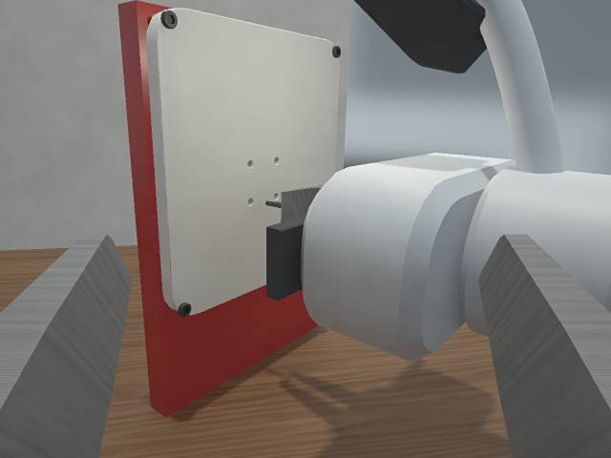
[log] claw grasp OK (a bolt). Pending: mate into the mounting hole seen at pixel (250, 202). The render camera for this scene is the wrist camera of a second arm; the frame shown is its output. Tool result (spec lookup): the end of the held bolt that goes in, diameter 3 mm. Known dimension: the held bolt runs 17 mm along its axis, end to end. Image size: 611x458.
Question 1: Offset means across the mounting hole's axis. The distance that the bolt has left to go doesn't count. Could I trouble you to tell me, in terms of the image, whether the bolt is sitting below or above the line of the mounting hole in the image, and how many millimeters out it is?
Above, 1.4 mm
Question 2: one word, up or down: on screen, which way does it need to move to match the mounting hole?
down
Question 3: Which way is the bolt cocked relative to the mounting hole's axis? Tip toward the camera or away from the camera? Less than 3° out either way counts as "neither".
toward
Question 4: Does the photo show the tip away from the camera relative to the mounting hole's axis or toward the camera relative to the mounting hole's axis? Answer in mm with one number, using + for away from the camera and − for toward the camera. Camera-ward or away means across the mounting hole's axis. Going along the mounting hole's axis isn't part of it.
8.9
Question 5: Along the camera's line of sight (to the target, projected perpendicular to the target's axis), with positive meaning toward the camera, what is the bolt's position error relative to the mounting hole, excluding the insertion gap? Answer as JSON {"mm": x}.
{"mm": -8.9}
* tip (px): (266, 202)
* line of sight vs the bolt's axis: 54.4°
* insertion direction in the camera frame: [-0.78, -0.19, 0.59]
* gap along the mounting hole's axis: 2.6 mm
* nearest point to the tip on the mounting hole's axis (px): (254, 202)
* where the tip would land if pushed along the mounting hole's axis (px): (263, 202)
